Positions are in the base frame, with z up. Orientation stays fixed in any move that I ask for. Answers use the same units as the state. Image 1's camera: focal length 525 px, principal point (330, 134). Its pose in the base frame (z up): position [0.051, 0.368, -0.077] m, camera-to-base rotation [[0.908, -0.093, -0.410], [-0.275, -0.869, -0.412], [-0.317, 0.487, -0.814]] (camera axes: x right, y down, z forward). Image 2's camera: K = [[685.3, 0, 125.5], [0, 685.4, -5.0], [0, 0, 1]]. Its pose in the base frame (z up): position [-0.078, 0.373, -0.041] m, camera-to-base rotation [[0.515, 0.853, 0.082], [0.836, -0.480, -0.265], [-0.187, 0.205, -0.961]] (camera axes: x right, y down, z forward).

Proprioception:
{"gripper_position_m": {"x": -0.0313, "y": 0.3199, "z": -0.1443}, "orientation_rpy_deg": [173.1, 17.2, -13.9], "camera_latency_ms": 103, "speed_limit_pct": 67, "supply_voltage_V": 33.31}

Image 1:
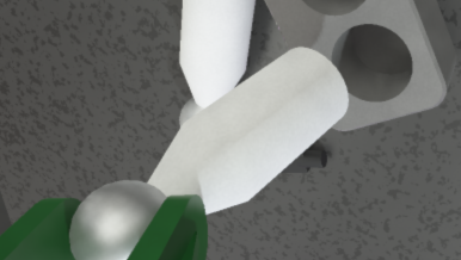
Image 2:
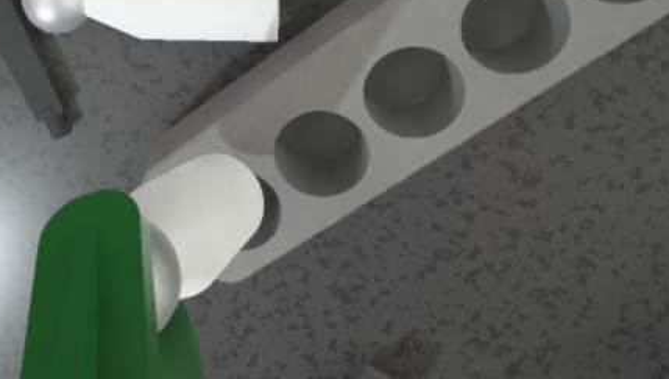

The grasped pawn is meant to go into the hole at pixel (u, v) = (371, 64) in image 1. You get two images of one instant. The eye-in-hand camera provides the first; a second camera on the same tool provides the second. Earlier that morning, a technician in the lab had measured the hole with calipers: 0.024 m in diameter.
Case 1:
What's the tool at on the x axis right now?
-0.0313 m

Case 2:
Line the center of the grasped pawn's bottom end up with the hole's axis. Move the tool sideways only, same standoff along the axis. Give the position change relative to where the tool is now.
{"x": 0.0116, "y": -0.0020, "z": 0.0000}
